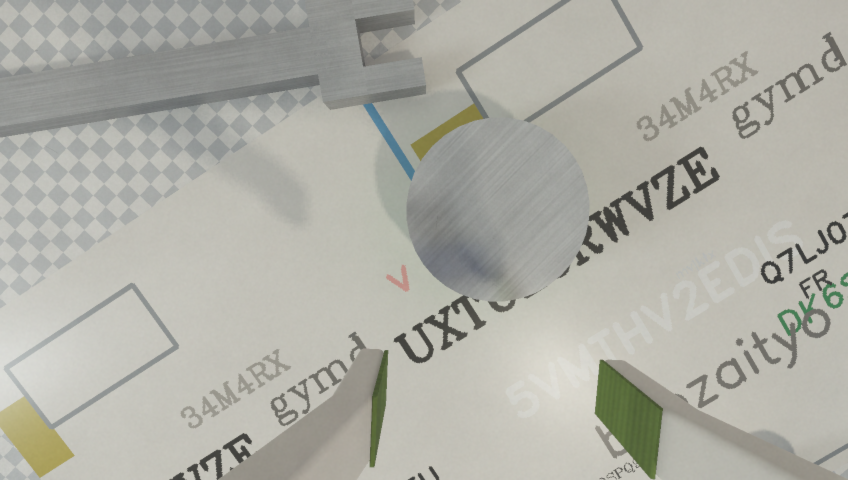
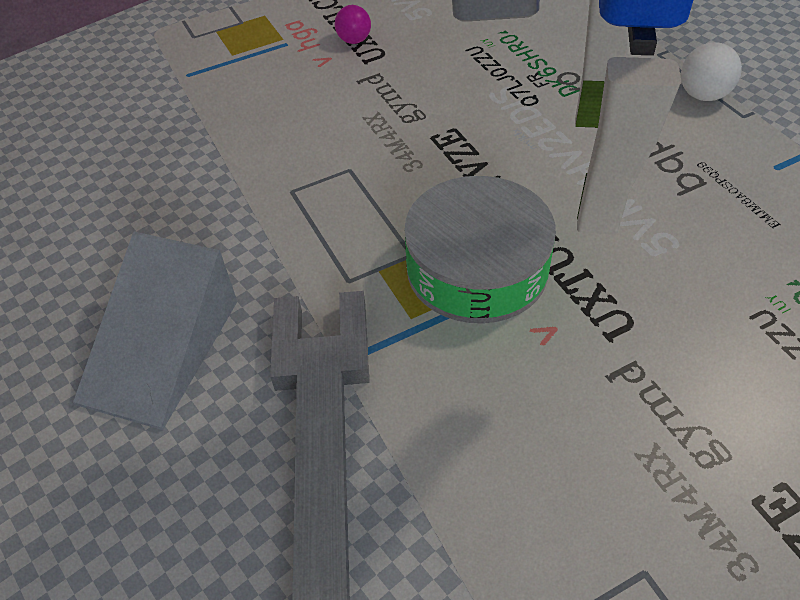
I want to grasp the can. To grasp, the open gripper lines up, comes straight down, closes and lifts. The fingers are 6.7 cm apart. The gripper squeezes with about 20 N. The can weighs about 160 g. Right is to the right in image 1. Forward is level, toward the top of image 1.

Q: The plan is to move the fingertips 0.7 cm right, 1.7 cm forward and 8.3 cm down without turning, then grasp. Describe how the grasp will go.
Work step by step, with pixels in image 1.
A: Open fingertips: (415, 276) and (535, 282)
Their height above the table: 0.6 cm
Way in: a finger hits the can at (557, 277).
Answer: A finger hits the can on the way in.

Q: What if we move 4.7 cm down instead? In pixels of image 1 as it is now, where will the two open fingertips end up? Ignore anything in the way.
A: (398, 327) and (544, 334)

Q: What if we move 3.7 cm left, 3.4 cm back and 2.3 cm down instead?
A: (299, 434) and (470, 441)

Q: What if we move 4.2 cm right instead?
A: (518, 376) and (726, 386)

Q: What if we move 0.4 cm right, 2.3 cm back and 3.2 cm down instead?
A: (405, 395) and (566, 402)

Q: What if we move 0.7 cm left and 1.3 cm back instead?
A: (366, 415) and (573, 424)

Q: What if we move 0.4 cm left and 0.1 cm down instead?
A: (375, 376) and (583, 385)

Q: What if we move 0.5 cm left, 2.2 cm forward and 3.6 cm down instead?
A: (383, 285) and (543, 292)
